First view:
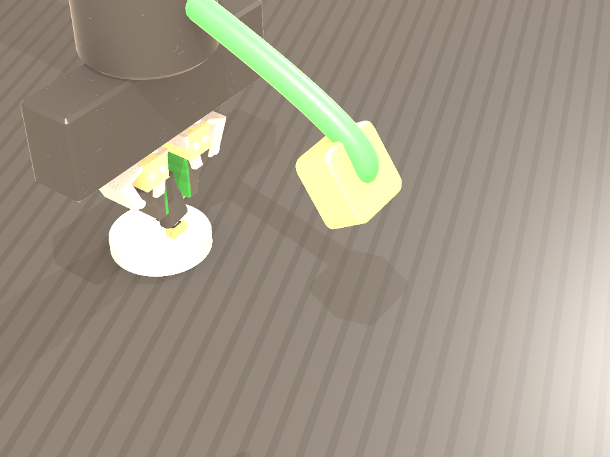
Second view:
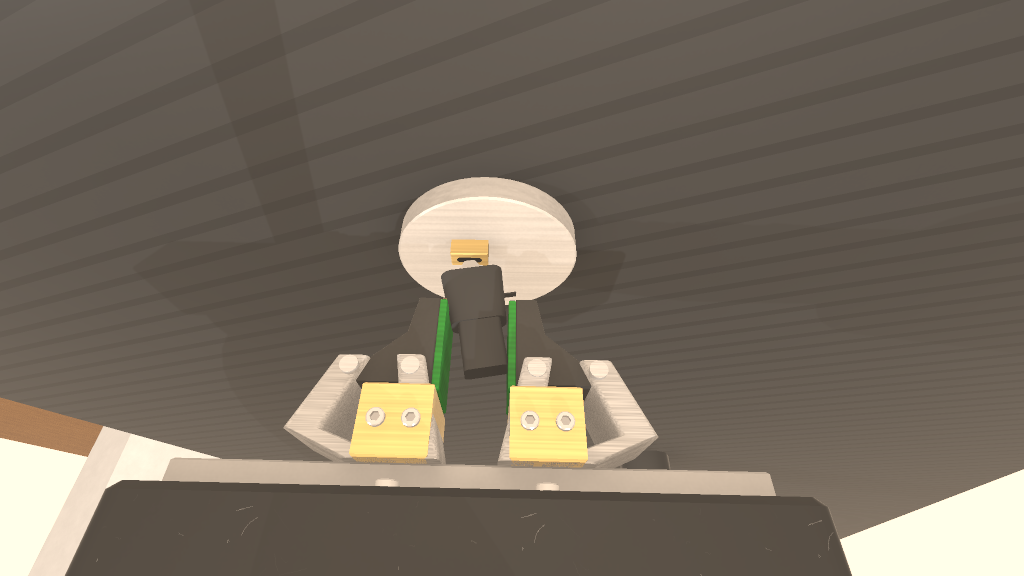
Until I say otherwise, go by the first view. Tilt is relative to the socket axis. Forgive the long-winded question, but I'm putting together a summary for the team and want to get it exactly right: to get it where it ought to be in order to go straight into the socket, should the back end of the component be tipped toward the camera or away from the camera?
Away
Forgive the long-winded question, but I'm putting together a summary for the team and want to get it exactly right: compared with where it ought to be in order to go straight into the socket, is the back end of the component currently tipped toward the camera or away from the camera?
Toward
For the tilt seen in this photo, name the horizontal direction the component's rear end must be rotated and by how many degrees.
Right, 7°
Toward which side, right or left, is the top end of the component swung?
left
